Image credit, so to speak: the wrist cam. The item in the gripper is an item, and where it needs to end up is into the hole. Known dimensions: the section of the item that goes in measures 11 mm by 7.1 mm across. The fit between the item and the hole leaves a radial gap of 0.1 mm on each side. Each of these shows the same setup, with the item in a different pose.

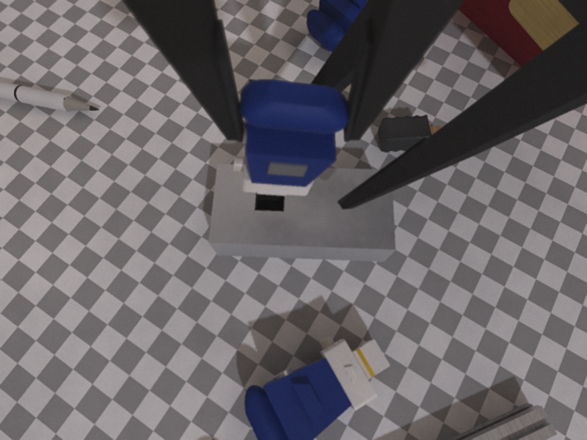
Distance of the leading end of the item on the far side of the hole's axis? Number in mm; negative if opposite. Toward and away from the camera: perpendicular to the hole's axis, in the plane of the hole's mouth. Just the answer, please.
-0.4

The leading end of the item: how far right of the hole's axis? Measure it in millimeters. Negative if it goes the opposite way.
1.7

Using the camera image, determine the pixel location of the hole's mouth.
(269, 201)

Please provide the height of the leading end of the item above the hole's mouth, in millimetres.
15.4

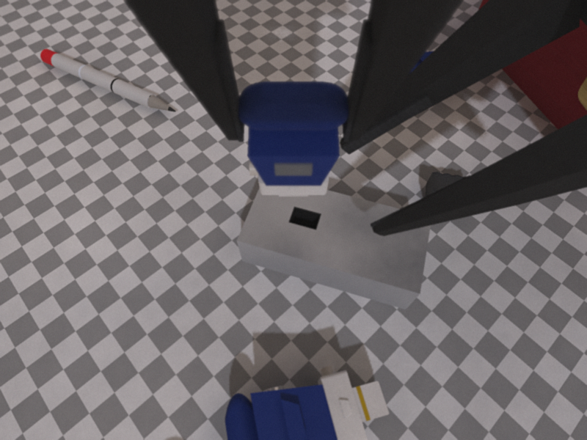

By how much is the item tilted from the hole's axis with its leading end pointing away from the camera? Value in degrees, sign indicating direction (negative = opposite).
9

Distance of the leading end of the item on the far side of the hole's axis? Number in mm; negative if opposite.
1.2

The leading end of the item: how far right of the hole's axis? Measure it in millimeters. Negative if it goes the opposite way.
-5.1

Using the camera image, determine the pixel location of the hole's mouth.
(305, 218)

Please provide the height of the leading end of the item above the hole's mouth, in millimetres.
20.2

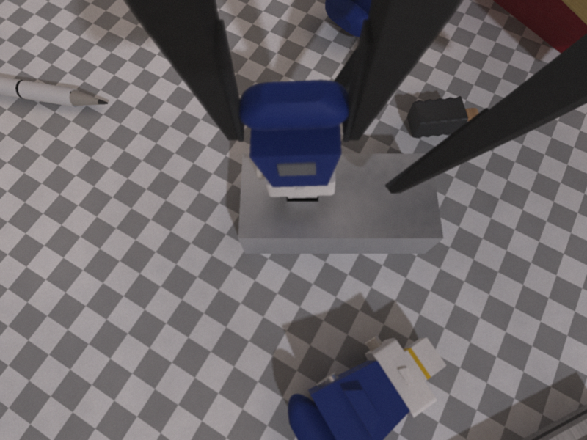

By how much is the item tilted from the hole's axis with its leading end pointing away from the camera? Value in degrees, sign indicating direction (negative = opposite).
-1

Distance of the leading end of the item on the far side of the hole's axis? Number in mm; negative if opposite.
0.1

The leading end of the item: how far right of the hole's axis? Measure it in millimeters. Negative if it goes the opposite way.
0.0

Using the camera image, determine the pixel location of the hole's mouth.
(302, 191)

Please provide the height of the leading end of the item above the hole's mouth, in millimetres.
1.7

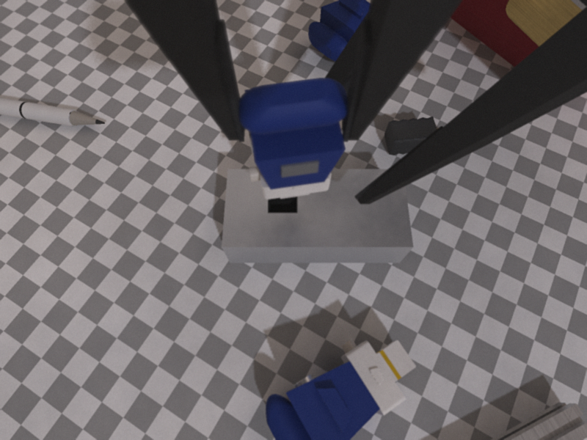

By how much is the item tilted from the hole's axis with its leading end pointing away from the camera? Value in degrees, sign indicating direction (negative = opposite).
3

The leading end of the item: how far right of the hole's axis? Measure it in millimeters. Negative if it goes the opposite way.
4.5

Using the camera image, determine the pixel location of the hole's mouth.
(282, 204)

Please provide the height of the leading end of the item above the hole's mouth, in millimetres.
13.1

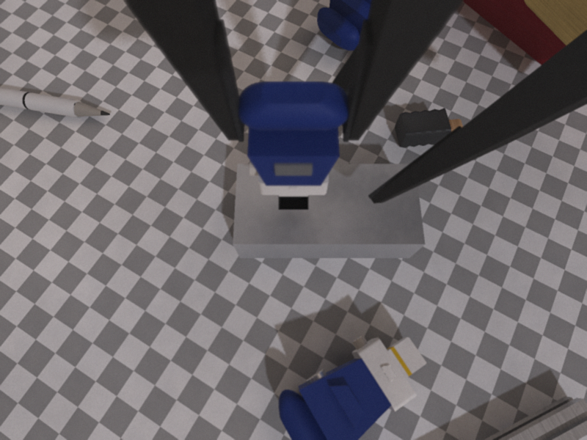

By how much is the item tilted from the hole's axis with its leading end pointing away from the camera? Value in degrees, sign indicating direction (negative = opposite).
0

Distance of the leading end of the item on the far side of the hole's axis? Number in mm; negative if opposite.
0.0

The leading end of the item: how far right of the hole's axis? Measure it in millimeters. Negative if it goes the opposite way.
0.0

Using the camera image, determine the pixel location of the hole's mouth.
(293, 200)

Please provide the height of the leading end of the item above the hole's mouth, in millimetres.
11.3

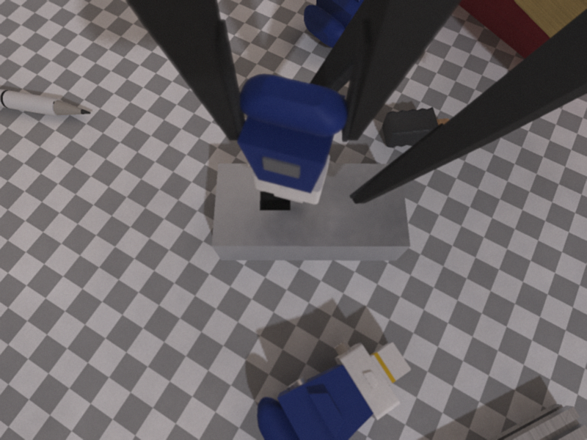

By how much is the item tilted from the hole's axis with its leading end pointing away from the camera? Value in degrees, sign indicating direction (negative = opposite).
-2

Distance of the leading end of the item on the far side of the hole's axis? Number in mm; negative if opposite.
0.2

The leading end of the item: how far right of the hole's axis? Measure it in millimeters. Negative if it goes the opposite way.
6.2

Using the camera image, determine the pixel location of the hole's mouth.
(275, 200)

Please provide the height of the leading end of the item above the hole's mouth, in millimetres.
7.1

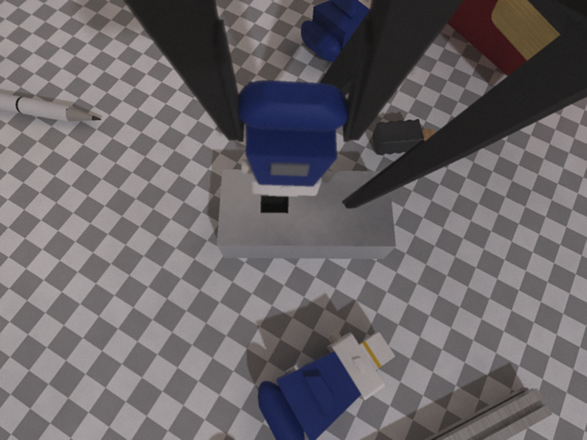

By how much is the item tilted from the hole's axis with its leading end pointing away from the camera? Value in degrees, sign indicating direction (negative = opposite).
0

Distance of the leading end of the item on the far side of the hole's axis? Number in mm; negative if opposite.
-2.4

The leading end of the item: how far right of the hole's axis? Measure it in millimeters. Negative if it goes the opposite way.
3.7

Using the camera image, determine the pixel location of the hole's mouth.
(274, 204)

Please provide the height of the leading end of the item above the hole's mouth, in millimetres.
21.7

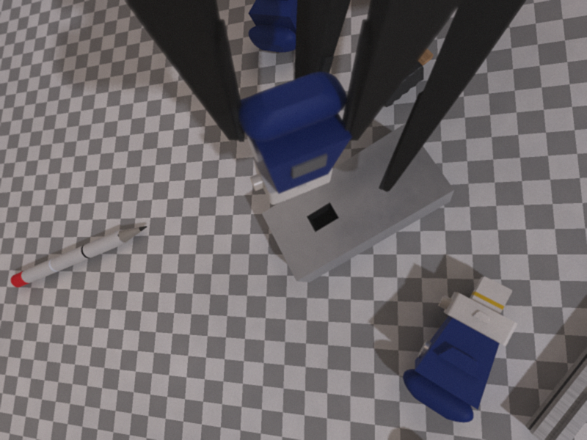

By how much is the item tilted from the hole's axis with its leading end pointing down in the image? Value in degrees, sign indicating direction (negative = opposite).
10

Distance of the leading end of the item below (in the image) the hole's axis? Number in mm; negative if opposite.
-6.4

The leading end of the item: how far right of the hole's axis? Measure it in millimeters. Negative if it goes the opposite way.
-5.0

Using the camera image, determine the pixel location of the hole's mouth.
(322, 217)

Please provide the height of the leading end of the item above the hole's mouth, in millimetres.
26.9
